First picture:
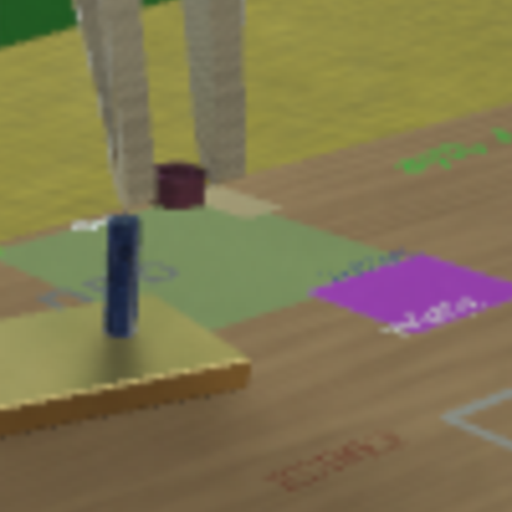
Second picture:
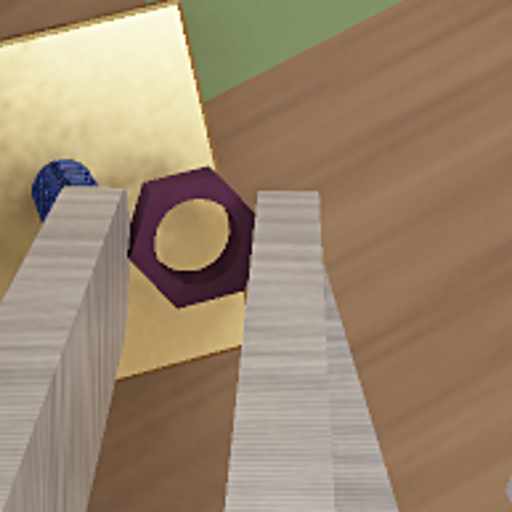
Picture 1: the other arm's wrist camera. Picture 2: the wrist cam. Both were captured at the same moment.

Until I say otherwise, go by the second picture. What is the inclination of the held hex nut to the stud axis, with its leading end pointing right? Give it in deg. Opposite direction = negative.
-1
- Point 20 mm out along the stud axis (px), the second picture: [102, 270]
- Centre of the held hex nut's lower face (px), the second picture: [188, 229]

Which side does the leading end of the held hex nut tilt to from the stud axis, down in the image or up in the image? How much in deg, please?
Up, 1 deg
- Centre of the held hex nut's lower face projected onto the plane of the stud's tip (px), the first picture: [174, 215]
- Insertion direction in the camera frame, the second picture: [-0.19, -0.03, 0.98]
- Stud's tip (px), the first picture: [124, 218]
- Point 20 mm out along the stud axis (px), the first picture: [130, 100]
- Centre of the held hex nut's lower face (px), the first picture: [175, 200]
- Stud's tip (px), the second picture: [80, 225]
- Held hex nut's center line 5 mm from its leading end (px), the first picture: [177, 171]
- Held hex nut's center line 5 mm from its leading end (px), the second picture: [197, 241]
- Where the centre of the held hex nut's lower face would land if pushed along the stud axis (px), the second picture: [184, 224]
